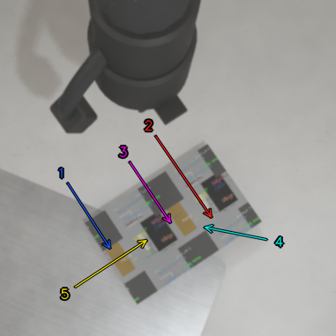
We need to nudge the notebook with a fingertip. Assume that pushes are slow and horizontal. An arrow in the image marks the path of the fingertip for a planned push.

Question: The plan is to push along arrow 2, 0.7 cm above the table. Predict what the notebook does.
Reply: It slides, and turns clockwise by about 35° (seen from above).
